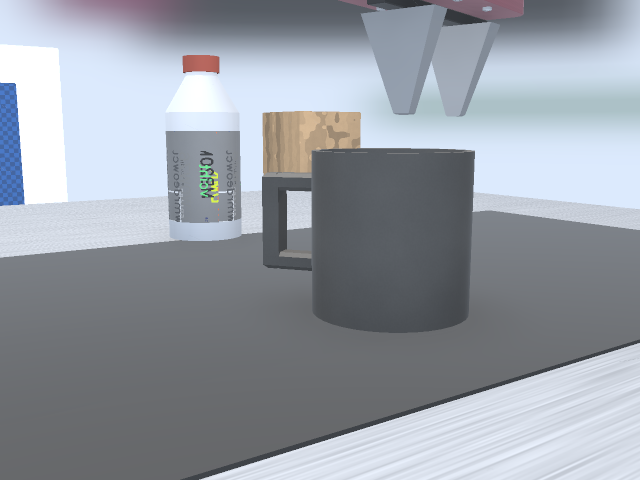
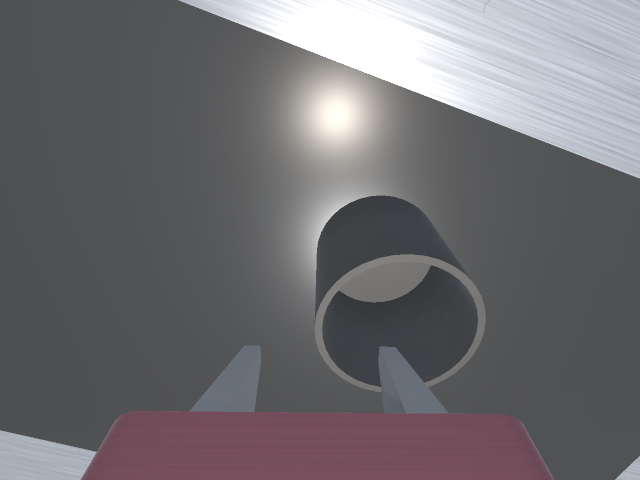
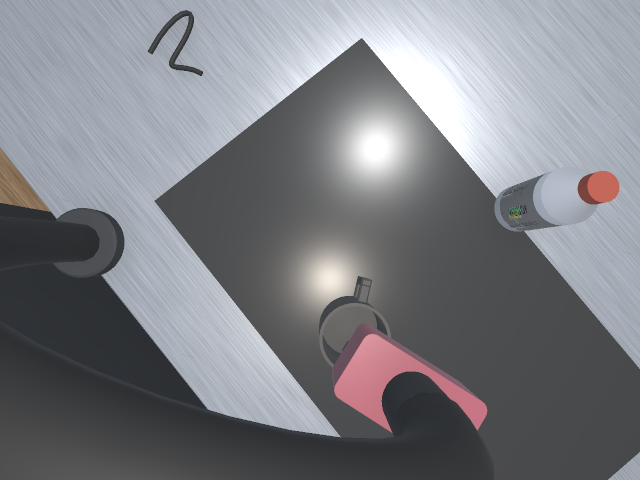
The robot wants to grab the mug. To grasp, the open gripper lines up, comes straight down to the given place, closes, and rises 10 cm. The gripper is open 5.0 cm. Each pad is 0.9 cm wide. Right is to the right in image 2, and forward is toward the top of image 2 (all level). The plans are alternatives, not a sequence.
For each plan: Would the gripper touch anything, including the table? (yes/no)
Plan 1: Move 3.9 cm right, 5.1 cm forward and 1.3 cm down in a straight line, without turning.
no
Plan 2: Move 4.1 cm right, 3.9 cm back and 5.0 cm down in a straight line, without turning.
yes
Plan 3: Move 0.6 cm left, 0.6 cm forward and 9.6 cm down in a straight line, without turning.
yes
